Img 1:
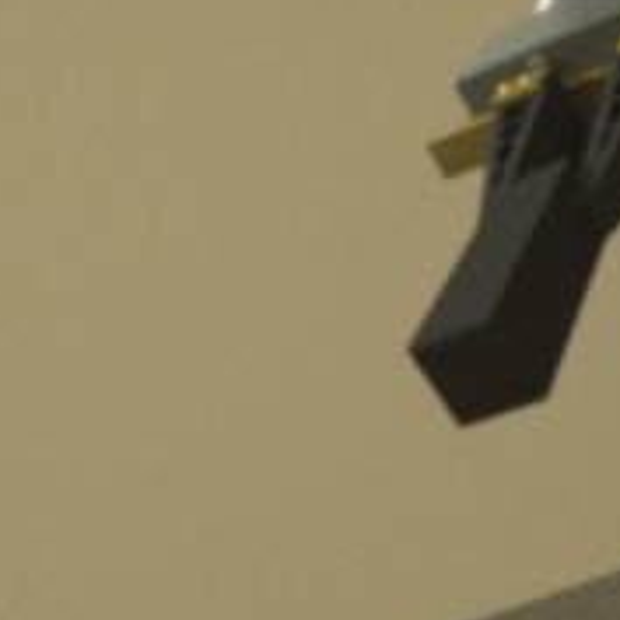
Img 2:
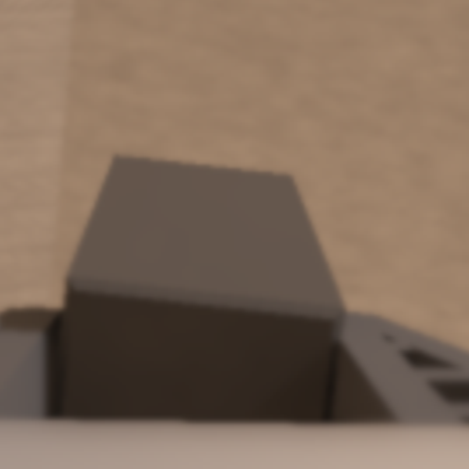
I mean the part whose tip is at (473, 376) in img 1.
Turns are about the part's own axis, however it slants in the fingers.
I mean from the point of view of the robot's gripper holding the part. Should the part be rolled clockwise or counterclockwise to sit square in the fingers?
counterclockwise
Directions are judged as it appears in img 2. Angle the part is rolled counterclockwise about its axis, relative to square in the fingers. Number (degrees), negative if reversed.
-6
